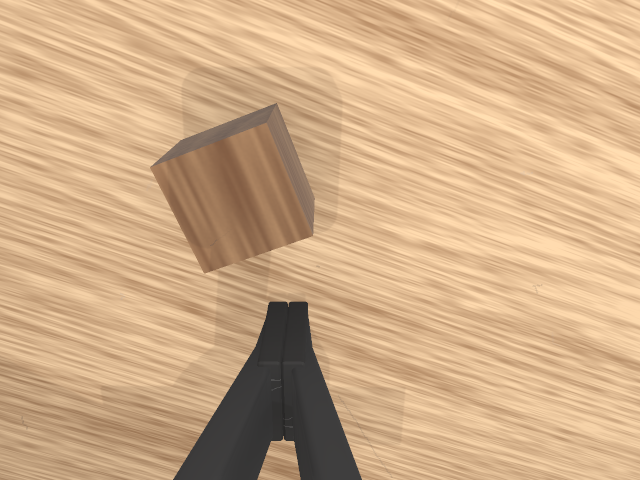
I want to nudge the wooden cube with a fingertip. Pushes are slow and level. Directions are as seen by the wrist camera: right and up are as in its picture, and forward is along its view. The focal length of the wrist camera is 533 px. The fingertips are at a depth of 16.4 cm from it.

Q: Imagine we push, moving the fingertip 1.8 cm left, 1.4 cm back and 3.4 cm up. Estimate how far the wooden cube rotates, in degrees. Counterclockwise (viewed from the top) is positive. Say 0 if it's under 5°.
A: -32

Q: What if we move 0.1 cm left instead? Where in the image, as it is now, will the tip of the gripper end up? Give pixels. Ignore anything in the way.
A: [284, 336]
